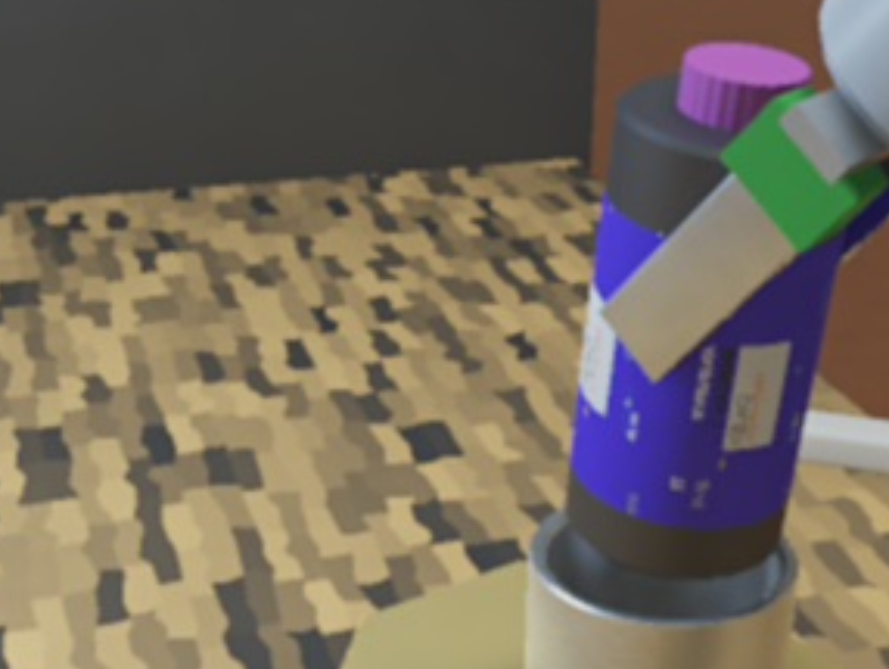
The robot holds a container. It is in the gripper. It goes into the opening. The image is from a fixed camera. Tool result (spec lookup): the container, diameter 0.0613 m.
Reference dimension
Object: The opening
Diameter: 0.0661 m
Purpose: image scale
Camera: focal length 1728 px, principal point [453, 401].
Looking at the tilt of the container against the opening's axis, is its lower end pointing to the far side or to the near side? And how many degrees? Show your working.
Lower end at [671, 520]
50 mm back along its center line: [697, 364]
If it were straight, that would be at [683, 357]
The difference has a component of 4.9 px to the near side
At about 1.5 px/mm, that's 4.9 / 1.5 = 3.3 mm
Its rear end leans asin(3.3 / 50) = 4° that way, so its lower end points to the far side
=> far side, 4 degrees
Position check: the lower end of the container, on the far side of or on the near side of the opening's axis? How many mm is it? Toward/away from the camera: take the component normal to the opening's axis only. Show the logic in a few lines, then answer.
Lower end at [671, 520], opening at [663, 552]
Gap along the axis ≈ 10.9 mm
Pushed straight in, it lands at [669, 554]
Its miss has a component of 1.1 px to the near side
Scale that way ≈ 1.77 px/mm
Offset = 1.1 / 1.77 = 0.6 mm
=> near side, 0.6 mm
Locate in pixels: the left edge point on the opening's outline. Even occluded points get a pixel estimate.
[547, 543]
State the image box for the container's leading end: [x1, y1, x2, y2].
[571, 466, 773, 580]
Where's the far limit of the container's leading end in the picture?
[675, 468]
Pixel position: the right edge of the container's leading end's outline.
[773, 535]
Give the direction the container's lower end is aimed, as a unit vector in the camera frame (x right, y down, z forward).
[-0.08, 0.87, 0.49]
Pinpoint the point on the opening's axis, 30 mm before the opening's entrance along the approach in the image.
[669, 458]
